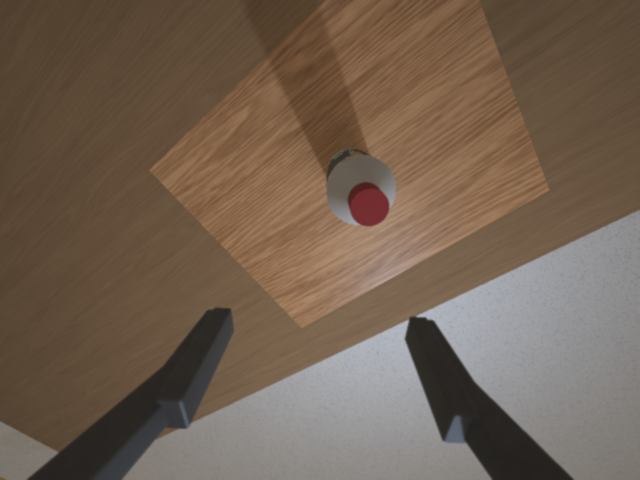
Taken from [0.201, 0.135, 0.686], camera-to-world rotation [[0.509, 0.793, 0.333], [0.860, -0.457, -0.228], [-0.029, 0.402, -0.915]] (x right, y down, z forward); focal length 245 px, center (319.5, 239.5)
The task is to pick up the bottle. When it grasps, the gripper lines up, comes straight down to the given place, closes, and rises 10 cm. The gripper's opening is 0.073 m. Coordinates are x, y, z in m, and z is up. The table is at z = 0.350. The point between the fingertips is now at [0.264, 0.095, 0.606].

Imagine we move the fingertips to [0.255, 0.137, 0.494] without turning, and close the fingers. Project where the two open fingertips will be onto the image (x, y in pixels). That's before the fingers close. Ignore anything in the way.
[317, 193] and [409, 197]

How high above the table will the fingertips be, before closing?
0.144 m

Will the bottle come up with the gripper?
Yes

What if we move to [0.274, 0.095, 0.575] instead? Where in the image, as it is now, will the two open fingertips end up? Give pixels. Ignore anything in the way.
[264, 293] and [397, 299]

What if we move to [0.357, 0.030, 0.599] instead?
[250, 451] and [365, 457]

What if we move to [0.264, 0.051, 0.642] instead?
[91, 449] and [312, 461]

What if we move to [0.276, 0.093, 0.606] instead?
[247, 340] and [413, 348]
